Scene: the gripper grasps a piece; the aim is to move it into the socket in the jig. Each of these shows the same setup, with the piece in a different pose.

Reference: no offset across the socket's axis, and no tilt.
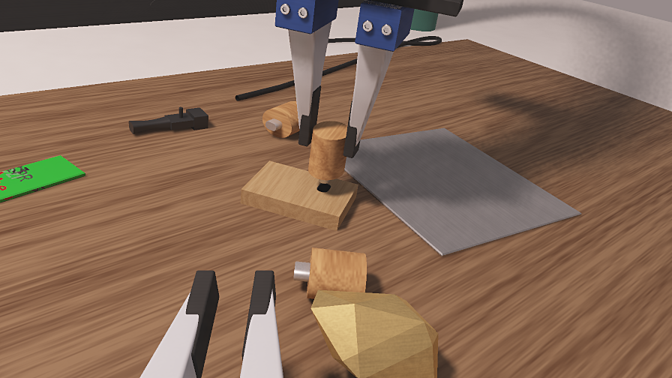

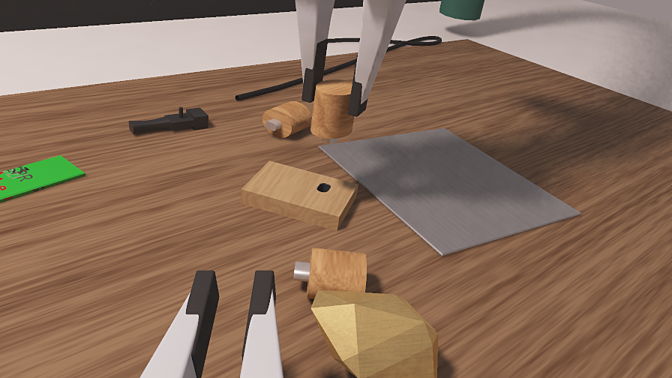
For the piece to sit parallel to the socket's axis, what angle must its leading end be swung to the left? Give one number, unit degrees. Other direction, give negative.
0
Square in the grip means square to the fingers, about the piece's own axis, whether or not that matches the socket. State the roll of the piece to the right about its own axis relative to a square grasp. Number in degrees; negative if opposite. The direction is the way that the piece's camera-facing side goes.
-16

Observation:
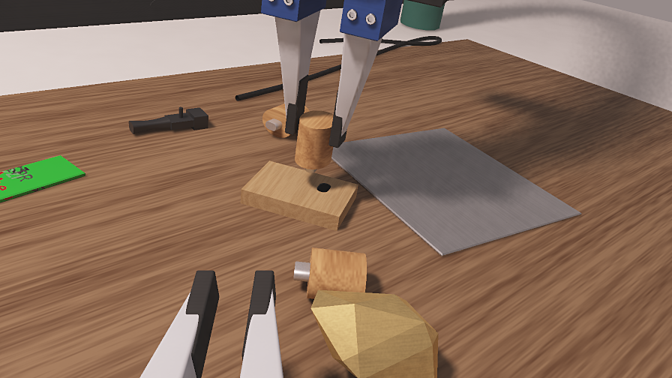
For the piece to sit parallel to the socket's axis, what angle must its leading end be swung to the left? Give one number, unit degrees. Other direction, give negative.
-1
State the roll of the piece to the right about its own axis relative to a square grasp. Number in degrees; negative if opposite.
0

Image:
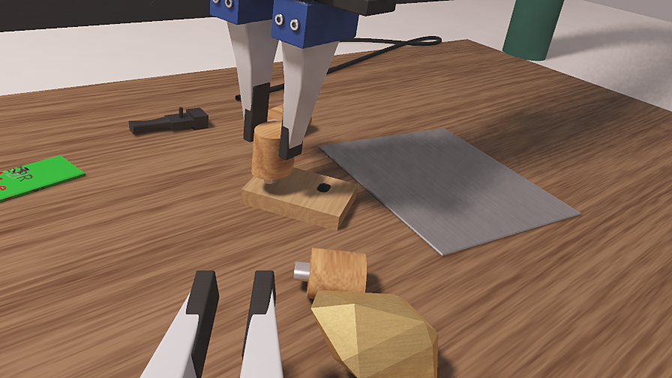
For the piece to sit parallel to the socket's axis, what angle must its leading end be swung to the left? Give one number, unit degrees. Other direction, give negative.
0
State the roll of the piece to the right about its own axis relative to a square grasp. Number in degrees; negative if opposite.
0

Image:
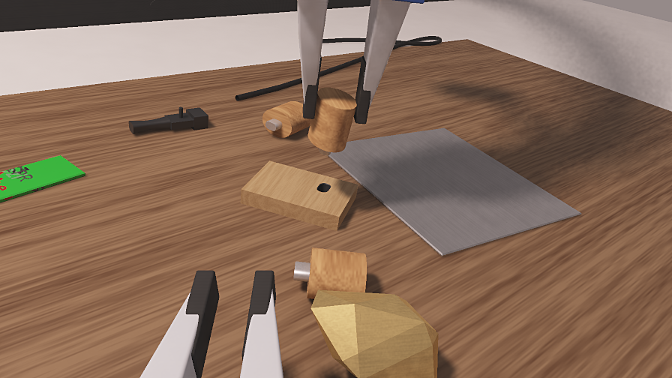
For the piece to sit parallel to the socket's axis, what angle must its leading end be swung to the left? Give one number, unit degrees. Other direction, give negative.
-6
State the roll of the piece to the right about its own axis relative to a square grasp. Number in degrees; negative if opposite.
12

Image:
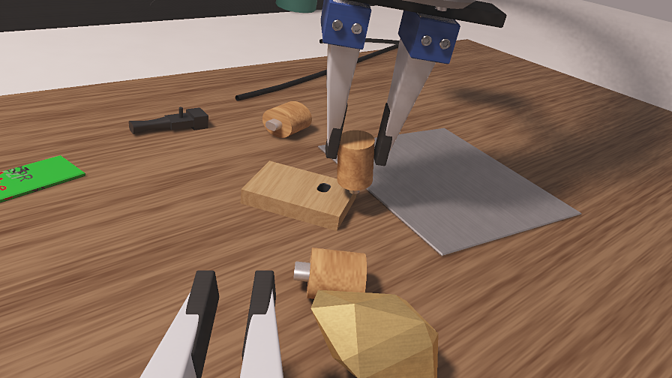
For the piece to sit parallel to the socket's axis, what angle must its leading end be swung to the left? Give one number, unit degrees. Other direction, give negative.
7
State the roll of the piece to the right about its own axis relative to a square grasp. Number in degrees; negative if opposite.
-7

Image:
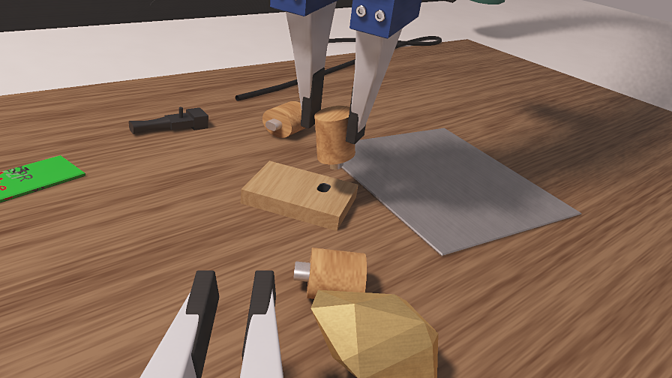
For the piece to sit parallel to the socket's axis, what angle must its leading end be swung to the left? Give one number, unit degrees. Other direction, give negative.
10
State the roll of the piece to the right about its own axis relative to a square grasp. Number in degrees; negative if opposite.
2

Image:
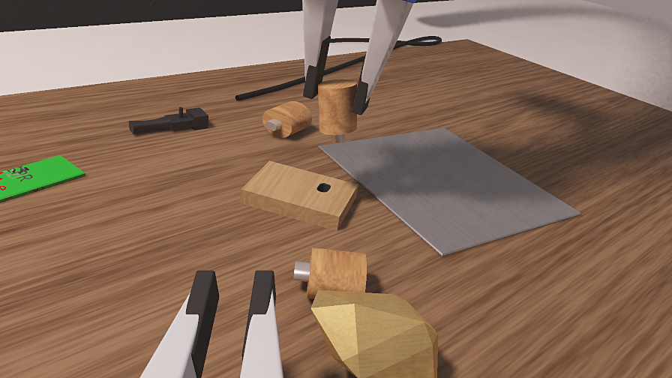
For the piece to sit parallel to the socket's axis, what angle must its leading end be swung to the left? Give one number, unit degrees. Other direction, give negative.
9
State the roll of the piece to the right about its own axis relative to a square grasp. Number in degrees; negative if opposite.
-1
